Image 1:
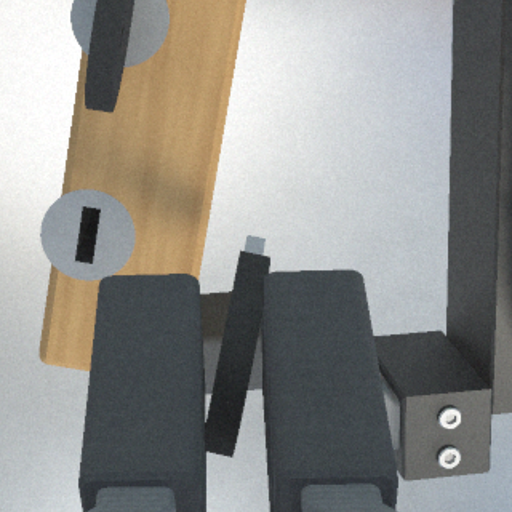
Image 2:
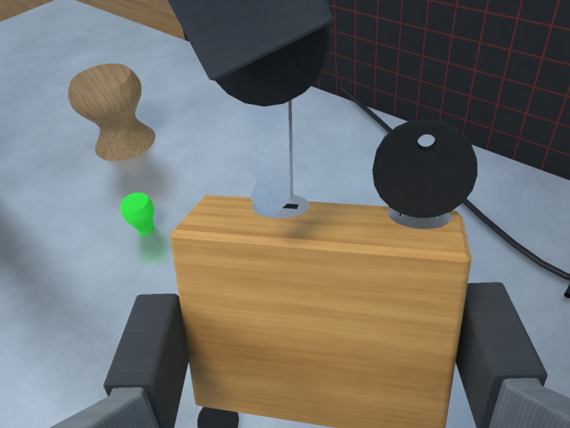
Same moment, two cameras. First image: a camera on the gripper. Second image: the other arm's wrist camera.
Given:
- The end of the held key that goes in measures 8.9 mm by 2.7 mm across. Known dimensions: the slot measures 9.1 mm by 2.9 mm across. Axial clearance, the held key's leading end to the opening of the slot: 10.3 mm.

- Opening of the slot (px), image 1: (87, 235)
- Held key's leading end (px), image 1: (251, 258)
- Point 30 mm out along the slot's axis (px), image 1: (61, 309)
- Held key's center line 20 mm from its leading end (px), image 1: (242, 311)
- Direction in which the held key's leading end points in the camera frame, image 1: [0.14, -0.19, 0.97]
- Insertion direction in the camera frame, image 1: [0.05, -0.19, 0.98]
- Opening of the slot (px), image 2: (280, 205)
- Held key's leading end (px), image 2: (270, 211)
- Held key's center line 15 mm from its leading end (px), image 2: (268, 137)
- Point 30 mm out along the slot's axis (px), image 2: (276, 86)
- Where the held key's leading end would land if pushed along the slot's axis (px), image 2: (272, 255)
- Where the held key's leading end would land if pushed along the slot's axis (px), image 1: (249, 236)
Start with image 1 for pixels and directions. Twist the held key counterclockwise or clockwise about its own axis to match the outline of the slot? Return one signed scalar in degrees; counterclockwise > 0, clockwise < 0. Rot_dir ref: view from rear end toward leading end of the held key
1
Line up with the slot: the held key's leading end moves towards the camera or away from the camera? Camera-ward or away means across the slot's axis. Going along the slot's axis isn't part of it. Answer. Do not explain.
Away
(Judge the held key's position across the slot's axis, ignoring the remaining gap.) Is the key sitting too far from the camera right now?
No
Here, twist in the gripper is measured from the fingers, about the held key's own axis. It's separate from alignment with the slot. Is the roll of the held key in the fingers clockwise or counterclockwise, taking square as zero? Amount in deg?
12° clockwise
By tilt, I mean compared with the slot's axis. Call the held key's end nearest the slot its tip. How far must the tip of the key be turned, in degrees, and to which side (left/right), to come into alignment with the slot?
5 degrees, left
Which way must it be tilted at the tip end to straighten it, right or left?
left
